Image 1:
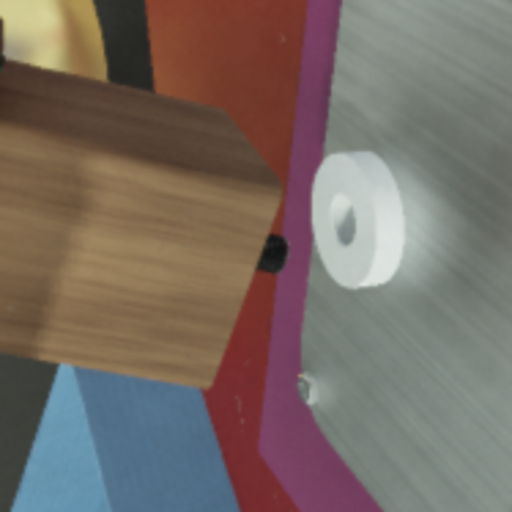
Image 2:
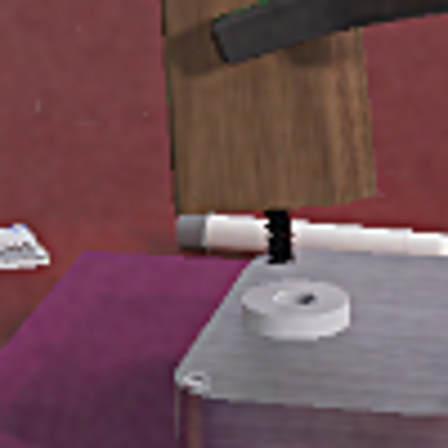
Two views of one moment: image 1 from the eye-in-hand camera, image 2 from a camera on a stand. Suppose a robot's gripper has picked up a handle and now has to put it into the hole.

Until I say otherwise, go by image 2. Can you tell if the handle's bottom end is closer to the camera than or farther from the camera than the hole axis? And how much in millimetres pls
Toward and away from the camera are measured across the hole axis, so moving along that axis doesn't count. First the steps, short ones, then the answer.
Image 2: tip at (281, 262), hole at (295, 298)
Image 1: tip at (280, 255), hole at (342, 220)
Let g be the gap along the axis, d the offset away from image 2's camera, and s the offset to the right in image 2
s ≈ -2.5 mm
In image 2 it looks 6.8 mm out along the axis: 0.94 g + 0.35 d = 6.8
In image 1 it looks 4.2 mm across the axis (down is positive): -0.96 d + 0.28 s = 4.2
Solving: g = 9.1 mm, d = -5.1 mm
Answer: 5.1 mm closer

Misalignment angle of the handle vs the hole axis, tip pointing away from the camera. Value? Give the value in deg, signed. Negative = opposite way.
-16

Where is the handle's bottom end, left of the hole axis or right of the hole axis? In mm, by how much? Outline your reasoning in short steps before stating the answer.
Tip at (281, 262), hole at (295, 298)
Gap along the axis ≈ 9.2 mm
Pushed straight in, it lands at (281, 307)
Its miss has a component of 13.5 px left
Scale that way ≈ 5.31 px/mm
Offset = 13.5 / 5.31 = 2.5 mm
Answer: 2.5 mm left
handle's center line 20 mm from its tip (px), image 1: (158, 230)
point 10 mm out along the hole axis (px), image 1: (283, 227)
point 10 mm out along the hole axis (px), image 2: (294, 249)
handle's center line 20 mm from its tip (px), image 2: (273, 158)
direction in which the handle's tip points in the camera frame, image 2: [0.09, 0.99, 0.06]
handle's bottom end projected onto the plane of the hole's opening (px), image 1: (334, 249)
